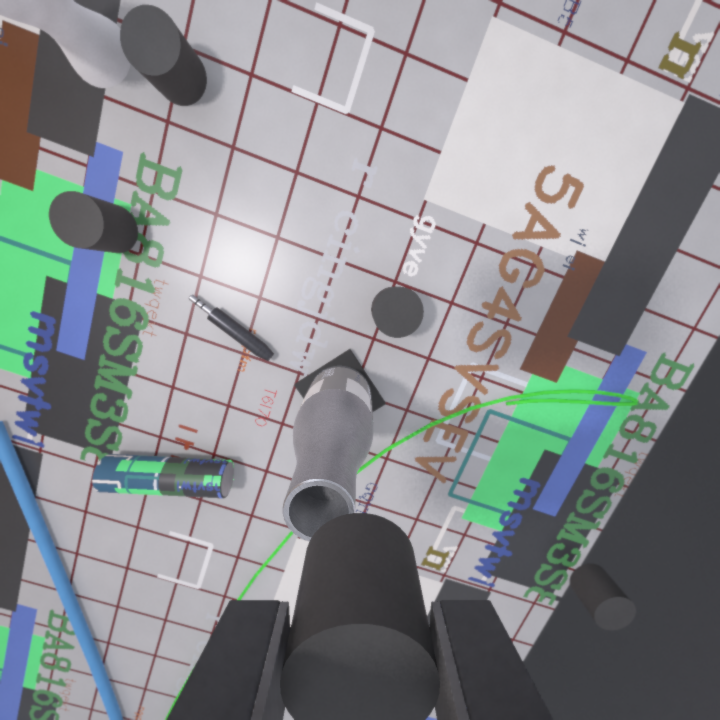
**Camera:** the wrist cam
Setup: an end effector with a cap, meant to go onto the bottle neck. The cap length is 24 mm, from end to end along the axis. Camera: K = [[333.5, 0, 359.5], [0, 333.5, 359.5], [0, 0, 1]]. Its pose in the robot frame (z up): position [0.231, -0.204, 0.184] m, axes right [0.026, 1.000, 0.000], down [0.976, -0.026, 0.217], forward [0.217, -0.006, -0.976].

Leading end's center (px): (359, 559)

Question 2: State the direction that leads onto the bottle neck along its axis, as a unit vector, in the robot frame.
[0.00, 0.00, -1.00]

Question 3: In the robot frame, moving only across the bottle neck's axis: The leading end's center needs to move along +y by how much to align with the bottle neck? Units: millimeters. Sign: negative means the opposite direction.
-11.2
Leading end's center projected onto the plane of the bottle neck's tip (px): (359, 510)

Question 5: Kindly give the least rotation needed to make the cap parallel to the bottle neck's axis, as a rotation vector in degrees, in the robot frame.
[0, 0, 0]
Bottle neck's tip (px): (318, 512)
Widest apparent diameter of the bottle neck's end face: 73 px
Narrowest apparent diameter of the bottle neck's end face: 64 px
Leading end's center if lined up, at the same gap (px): (309, 561)
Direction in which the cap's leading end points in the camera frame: [0.00, -0.22, 0.98]
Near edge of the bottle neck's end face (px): (321, 479)
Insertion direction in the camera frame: [0.00, -0.22, 0.98]

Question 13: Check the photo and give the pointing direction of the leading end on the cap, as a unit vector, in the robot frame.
[0.00, 0.00, -1.00]

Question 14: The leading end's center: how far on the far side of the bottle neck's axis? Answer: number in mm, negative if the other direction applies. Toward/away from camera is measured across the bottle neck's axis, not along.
-1.6

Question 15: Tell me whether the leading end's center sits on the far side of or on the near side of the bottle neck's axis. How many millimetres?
1.6 mm to the near side
